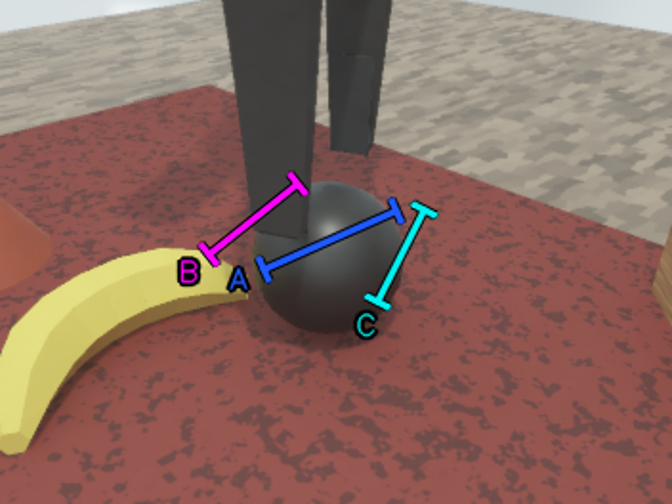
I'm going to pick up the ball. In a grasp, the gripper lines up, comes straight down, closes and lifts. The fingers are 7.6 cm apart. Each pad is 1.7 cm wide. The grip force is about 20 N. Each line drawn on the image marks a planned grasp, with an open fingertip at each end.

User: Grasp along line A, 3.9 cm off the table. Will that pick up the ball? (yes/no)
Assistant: yes
